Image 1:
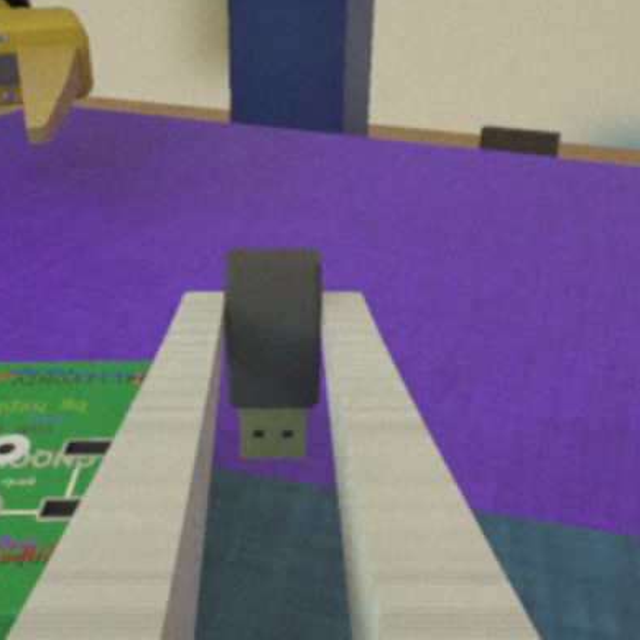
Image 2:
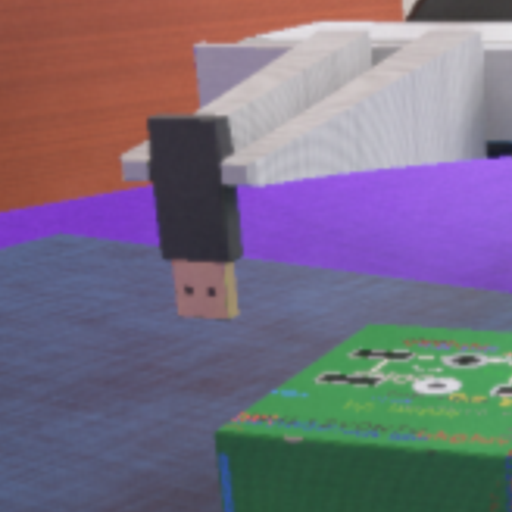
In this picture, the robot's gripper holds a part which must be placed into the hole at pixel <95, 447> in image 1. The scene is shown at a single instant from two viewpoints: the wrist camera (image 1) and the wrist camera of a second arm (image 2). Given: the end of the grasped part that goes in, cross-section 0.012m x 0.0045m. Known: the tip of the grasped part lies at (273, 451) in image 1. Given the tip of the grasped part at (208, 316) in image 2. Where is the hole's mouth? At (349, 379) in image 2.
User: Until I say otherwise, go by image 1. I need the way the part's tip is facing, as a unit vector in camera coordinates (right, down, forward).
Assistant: [0.00, 0.92, 0.39]

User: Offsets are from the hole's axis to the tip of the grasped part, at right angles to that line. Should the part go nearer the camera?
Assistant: No

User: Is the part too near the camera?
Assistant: Yes

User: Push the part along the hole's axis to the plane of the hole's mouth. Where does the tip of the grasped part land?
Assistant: (273, 484)

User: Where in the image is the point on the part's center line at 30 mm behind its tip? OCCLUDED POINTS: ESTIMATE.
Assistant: (273, 309)

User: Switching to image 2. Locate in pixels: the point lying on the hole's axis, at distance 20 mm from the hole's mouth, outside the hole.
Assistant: (342, 279)

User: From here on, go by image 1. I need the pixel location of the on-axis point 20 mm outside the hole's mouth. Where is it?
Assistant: (86, 363)

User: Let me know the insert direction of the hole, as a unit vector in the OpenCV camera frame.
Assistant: [0.00, 0.93, 0.38]

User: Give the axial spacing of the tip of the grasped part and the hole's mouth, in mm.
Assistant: 7.6 mm

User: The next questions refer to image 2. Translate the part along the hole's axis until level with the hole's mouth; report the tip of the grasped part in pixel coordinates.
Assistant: (212, 351)

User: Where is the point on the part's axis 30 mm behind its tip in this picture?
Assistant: (193, 168)

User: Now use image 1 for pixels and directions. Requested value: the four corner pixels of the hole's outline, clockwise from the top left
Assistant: (68, 441), (127, 440), (123, 454), (62, 455)
